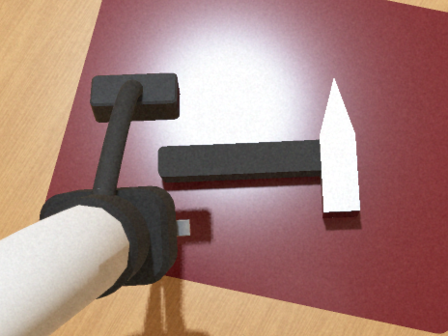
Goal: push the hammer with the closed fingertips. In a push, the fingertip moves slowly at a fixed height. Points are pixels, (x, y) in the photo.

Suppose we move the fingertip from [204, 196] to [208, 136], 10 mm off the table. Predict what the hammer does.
It slides, and turns clockwise by about 20° (seen from above).
